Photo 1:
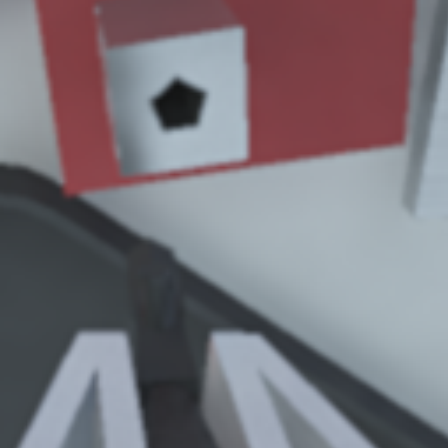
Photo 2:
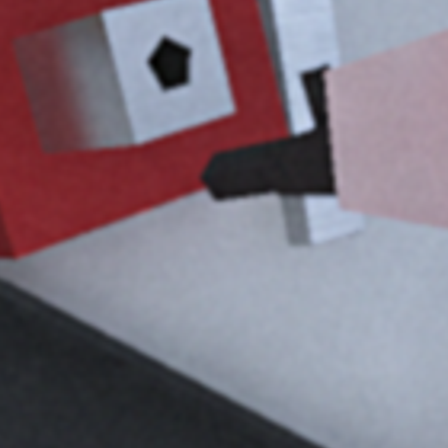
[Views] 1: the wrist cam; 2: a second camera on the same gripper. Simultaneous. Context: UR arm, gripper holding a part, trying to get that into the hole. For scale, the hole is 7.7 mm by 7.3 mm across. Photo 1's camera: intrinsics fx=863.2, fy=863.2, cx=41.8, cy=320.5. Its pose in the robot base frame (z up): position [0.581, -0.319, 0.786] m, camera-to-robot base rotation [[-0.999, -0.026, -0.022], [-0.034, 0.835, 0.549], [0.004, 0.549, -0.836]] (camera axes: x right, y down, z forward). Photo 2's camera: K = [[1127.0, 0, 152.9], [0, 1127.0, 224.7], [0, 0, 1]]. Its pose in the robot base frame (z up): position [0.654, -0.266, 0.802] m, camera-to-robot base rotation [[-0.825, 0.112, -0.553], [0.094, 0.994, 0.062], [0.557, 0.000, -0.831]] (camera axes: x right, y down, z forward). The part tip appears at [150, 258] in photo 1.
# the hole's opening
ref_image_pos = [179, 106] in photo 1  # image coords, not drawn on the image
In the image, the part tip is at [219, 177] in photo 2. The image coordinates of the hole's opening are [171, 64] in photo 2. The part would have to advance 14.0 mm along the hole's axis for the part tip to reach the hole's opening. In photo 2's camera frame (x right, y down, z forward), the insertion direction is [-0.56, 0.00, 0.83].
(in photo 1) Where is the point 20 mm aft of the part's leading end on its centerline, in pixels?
[159, 331]

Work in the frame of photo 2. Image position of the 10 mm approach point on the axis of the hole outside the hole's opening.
[213, 55]

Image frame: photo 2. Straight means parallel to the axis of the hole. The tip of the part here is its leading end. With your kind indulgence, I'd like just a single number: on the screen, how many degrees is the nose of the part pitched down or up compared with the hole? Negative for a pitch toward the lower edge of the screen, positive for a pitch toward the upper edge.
-4.1°

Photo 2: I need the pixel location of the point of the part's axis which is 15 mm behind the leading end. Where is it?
[288, 165]

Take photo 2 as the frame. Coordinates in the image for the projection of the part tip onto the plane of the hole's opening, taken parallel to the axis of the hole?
[160, 181]

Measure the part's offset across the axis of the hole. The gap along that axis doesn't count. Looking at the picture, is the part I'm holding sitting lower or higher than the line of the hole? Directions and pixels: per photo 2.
lower

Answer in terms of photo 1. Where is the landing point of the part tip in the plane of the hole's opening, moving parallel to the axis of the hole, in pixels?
[140, 212]

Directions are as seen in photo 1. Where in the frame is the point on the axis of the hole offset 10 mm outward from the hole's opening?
[189, 132]

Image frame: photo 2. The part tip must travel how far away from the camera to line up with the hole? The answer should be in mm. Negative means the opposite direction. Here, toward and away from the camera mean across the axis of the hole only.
5

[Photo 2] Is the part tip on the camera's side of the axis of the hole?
yes

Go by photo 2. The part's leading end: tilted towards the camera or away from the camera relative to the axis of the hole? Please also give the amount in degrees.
3.4° away

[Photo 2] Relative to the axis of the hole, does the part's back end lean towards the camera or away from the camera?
towards
